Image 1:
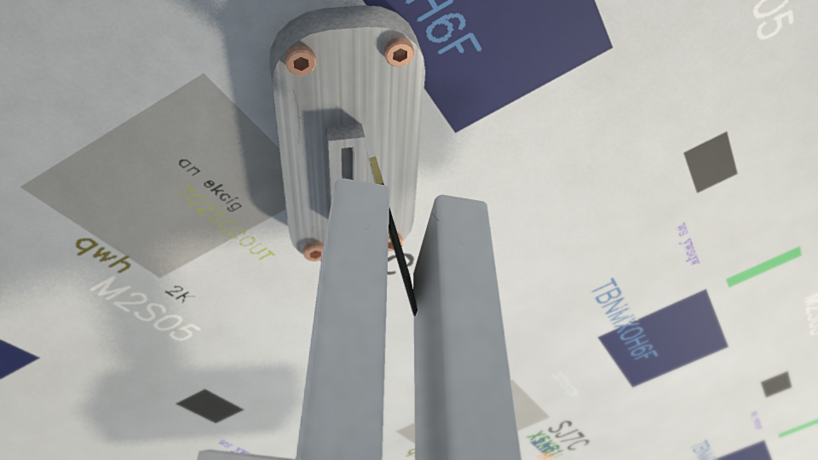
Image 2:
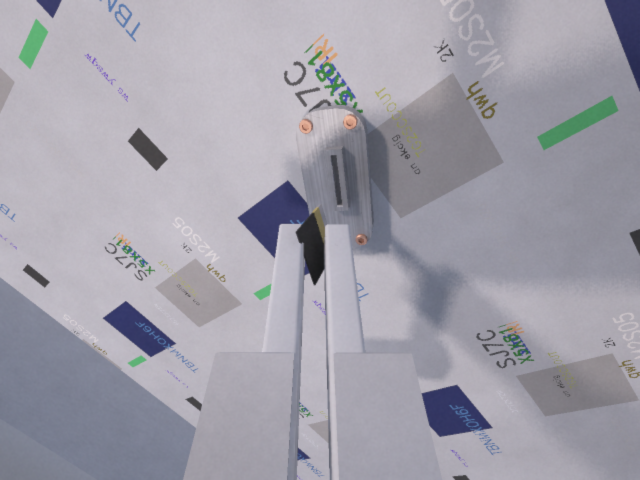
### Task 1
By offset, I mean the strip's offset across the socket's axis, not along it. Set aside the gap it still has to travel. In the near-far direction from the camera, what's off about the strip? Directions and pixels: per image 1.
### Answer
It's too near the camera.
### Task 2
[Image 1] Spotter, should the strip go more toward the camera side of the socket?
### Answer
No
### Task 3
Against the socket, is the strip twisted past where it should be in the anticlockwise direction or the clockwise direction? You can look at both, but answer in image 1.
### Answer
anticlockwise
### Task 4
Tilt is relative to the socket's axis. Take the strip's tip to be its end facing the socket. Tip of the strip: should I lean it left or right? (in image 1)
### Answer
Right.
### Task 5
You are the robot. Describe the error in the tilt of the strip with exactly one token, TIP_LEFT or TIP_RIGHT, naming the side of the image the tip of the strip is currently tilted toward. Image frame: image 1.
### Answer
TIP_LEFT
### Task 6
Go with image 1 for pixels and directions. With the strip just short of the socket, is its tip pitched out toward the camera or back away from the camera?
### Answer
Out toward the camera
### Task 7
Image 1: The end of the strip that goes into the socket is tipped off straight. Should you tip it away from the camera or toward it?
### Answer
away
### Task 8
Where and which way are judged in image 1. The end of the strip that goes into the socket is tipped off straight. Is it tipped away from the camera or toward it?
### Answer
toward
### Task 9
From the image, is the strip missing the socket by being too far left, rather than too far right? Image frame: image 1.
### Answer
No
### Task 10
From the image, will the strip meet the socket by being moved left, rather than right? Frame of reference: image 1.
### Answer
Yes
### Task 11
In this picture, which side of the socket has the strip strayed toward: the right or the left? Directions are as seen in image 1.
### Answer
It has strayed toward the right.
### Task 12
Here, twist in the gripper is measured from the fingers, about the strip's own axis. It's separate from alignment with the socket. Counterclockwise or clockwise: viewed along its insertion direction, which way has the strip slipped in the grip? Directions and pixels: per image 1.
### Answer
It has slipped counterclockwise in the grip.
